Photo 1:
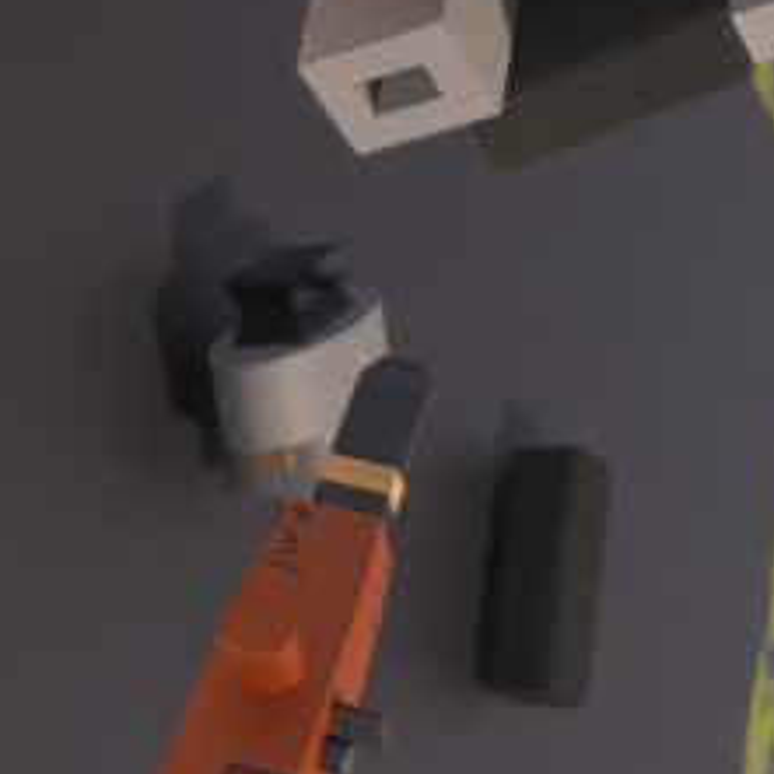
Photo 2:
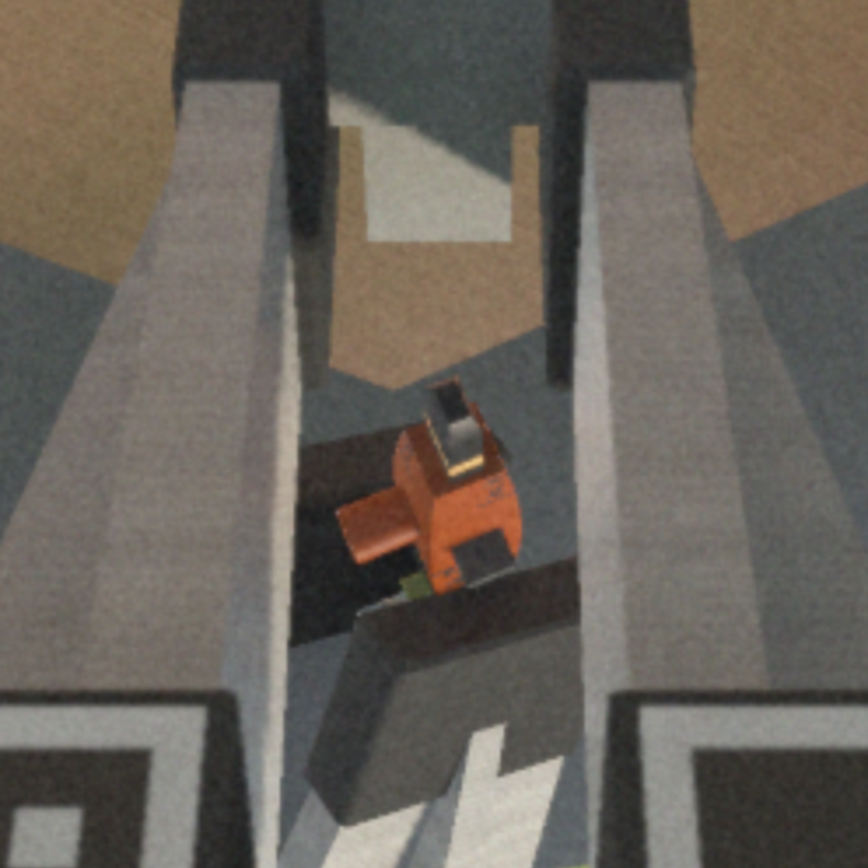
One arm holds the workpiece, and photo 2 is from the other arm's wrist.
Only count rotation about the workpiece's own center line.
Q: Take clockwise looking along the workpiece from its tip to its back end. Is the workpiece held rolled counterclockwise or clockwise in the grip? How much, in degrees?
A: 13° clockwise

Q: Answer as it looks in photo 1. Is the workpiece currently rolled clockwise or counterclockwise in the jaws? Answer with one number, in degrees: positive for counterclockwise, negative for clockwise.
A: +13

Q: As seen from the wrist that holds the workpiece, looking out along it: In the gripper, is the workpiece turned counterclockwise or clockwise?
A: Counterclockwise

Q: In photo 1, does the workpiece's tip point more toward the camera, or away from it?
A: Away
